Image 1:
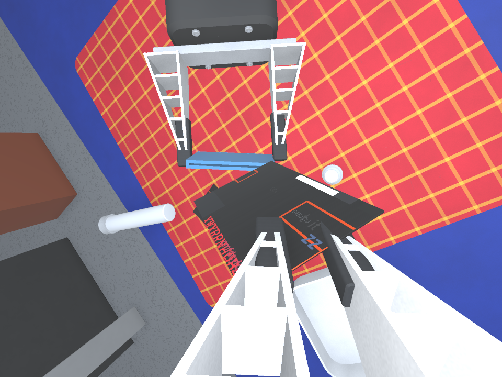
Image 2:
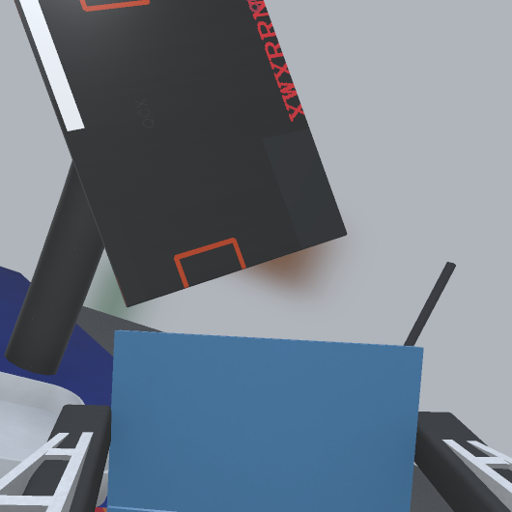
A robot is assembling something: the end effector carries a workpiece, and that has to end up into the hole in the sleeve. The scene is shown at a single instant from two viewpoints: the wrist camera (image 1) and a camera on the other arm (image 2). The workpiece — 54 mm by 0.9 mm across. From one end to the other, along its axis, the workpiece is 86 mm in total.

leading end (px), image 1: x=234, y=180
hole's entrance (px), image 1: x=230, y=165
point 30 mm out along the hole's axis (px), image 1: x=224, y=177
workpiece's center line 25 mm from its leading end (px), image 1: x=249, y=193
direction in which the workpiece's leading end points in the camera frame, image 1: [-0.37, -0.29, 0.88]
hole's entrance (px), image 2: x=263, y=338
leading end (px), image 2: x=246, y=268
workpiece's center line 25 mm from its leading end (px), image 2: x=205, y=155
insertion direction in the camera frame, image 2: [-0.05, 1.00, 0.06]
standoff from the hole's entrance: 14.2 mm
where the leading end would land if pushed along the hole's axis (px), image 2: x=241, y=336
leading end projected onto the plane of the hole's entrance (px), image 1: x=235, y=175
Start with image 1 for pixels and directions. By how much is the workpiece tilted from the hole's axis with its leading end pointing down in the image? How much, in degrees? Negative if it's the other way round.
-1
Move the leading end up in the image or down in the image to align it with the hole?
up
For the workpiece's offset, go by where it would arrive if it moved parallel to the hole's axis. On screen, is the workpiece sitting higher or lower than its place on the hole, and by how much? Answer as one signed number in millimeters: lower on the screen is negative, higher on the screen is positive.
-6.3 mm
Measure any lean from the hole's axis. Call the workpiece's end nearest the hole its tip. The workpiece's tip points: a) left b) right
a
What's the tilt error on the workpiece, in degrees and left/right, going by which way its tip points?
23° left
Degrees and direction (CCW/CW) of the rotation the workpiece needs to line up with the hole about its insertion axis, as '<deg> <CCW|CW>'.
24 CW
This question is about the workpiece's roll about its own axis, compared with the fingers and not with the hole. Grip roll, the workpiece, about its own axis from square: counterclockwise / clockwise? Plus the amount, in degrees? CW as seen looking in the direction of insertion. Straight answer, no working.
counterclockwise, 24°
